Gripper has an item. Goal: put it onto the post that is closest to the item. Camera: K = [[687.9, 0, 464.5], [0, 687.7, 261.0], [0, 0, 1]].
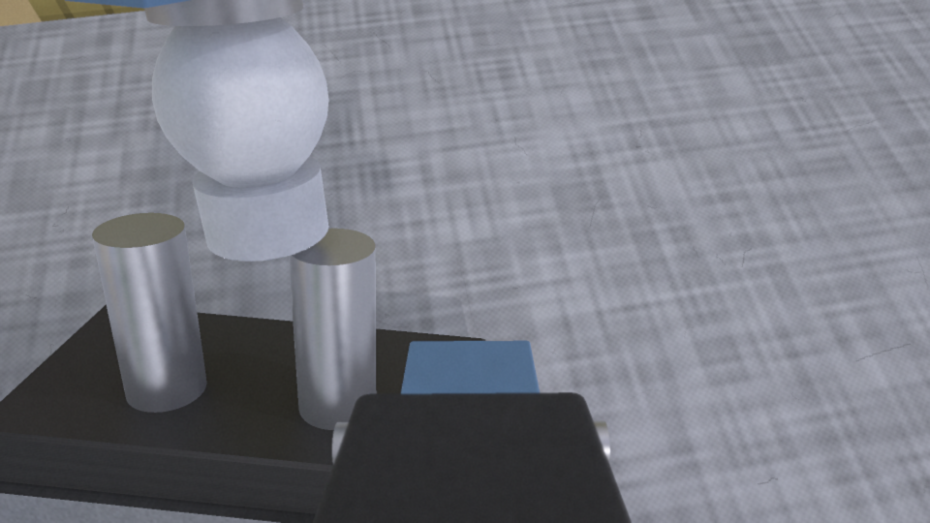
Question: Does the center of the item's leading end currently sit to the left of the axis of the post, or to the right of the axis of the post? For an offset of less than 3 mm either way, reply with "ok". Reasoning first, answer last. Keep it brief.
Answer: Leading end at (268, 233), post at (332, 245)
Gap along the axis ≈ 2.5 mm
Pushed straight on, it lands at (269, 244)
Its miss has a component of 62.2 px to the left
Scale that way ≈ 5.17 px/mm
Offset = 62.2 / 5.17 = 12.0 mm
=> left

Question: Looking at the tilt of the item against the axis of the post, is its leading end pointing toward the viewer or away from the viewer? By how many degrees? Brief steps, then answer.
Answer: Leading end at (268, 233)
30 mm back along its center line: (240, 80)
If it were straight, that would be at (256, 79)
The difference has a component of 0.5 px toward the viewer
At about 1.29 px/mm, that's 0.5 / 1.29 = 0.4 mm
Its rear end leans asin(0.4 / 30) = 1° that way, so its leading end points away from the viewer
=> away, 1°

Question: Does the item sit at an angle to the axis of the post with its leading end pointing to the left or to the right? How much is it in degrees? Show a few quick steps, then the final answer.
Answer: Leading end at (268, 233)
30 mm back along its center line: (240, 80)
If it were straight, that would be at (256, 79)
The difference has a component of 16.3 px to the left
At about 5.93 px/mm, that's 16.3 / 5.93 = 2.7 mm
Its rear end leans asin(2.7 / 30) = 5° that way, so its leading end points to the right
=> right, 5°
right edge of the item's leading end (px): (328, 226)
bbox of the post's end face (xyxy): [288, 228, 375, 265]
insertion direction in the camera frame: [-0.06, 0.89, 0.45]
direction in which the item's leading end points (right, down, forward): [0.03, 0.88, 0.48]
